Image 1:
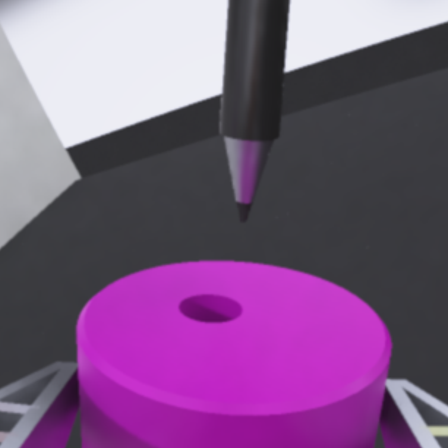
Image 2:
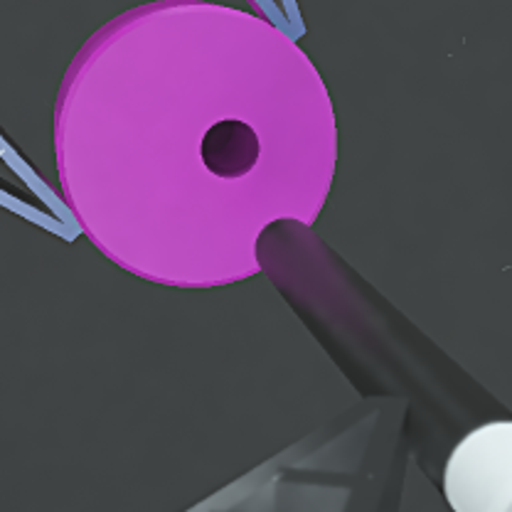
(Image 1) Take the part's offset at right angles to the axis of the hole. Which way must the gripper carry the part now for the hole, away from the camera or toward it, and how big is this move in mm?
Toward the camera, 12.0 mm.
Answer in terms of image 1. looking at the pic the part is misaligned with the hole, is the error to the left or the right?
to the right
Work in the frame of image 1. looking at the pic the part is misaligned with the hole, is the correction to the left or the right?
to the left
